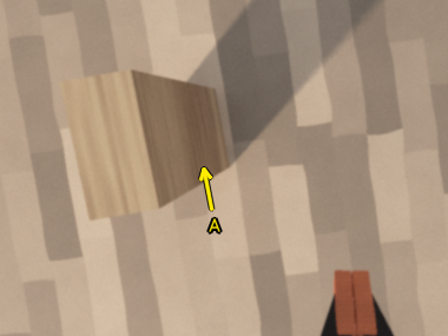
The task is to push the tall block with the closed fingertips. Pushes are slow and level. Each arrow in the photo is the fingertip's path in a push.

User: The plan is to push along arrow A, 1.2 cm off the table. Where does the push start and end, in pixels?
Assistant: From (211, 209) to (204, 169)

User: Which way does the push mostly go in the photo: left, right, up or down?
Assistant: up

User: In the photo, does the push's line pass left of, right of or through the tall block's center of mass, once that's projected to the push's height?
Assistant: Through it

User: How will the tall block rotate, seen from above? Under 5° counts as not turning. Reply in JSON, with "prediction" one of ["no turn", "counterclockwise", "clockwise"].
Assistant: {"prediction": "no turn"}
